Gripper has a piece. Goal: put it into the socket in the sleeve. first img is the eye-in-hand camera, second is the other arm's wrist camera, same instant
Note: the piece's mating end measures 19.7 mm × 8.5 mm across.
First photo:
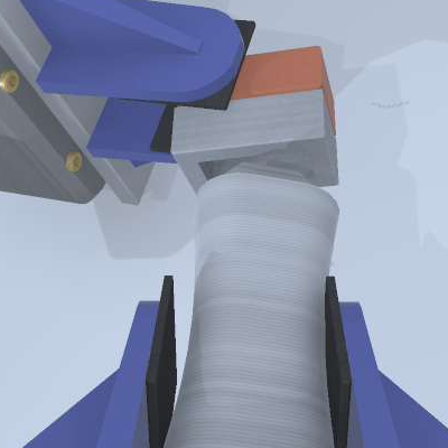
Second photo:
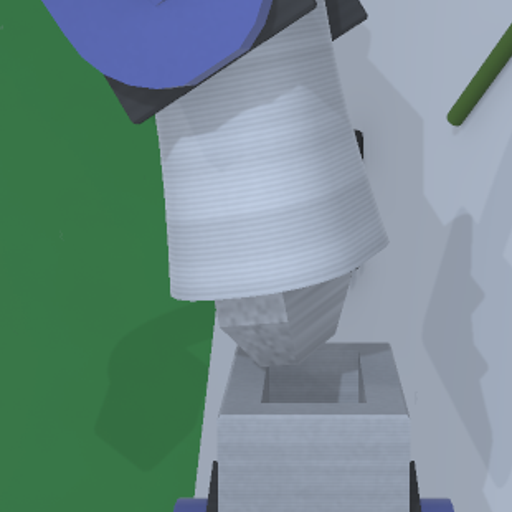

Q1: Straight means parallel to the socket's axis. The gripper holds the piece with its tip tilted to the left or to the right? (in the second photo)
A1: The tip is tilted to the right.
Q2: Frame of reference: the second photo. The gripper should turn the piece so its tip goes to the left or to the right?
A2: So the tip goes to the left.
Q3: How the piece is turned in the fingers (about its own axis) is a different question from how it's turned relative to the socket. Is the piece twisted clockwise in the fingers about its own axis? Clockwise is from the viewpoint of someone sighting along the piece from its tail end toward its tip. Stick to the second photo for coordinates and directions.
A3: yes
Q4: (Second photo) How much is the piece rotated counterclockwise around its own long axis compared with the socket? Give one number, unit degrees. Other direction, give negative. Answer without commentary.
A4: -23
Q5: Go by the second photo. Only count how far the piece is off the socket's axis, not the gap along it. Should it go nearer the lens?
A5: Yes
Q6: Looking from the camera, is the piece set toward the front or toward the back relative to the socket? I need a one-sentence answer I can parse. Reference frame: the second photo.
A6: It is set toward the back.
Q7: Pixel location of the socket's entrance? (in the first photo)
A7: (257, 170)
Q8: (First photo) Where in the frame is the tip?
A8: (268, 174)
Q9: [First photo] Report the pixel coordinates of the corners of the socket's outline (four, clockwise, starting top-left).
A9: (197, 162), (306, 150), (315, 178), (212, 189)
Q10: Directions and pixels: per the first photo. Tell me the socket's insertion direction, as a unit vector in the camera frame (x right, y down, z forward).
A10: [0.01, -0.82, 0.57]
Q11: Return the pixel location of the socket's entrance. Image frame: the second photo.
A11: (313, 374)
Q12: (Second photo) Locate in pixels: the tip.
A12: (298, 349)
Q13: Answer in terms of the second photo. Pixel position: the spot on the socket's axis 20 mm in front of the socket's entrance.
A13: (313, 203)
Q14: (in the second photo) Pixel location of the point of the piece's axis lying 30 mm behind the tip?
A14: (250, 100)
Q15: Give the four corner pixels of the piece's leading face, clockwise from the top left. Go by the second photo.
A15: (260, 366), (299, 336), (335, 334), (298, 364)
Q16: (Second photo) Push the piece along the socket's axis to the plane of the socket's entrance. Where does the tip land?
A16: (299, 367)
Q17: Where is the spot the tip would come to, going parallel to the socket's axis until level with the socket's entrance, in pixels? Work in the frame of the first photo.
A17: (268, 164)
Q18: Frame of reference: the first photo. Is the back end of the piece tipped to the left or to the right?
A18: left
